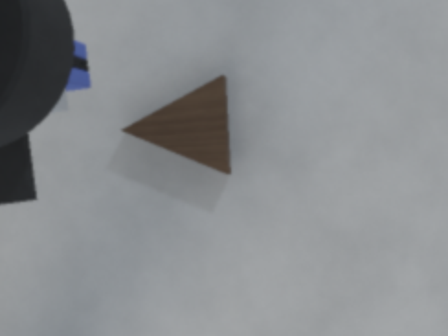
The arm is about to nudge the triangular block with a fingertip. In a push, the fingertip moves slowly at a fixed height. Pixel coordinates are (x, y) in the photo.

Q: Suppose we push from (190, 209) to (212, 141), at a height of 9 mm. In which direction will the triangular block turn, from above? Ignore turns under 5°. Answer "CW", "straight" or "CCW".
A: CCW
